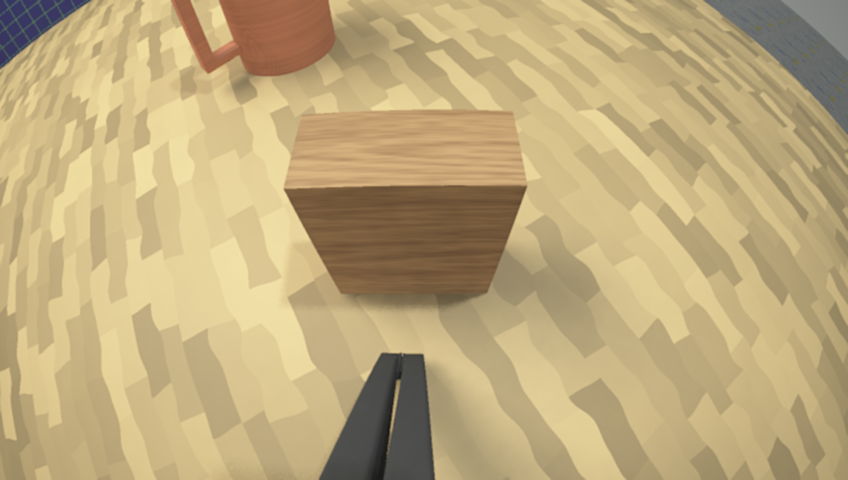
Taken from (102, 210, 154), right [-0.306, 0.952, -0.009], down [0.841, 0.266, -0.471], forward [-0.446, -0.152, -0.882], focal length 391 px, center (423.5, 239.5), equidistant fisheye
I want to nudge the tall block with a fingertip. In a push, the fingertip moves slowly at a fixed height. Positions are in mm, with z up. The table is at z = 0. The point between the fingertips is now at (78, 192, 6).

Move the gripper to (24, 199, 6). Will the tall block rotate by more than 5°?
Yes
